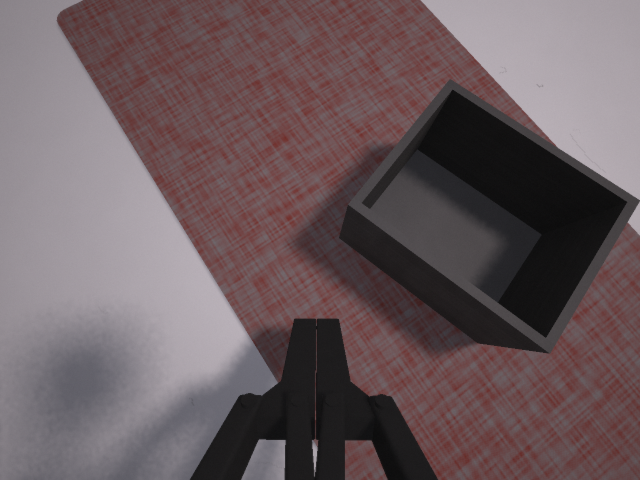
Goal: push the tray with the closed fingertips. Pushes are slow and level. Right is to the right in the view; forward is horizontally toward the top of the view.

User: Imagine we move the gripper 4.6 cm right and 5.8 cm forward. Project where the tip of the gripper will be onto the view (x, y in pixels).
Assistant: (413, 202)

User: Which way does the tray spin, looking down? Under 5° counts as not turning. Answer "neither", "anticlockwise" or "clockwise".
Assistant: clockwise
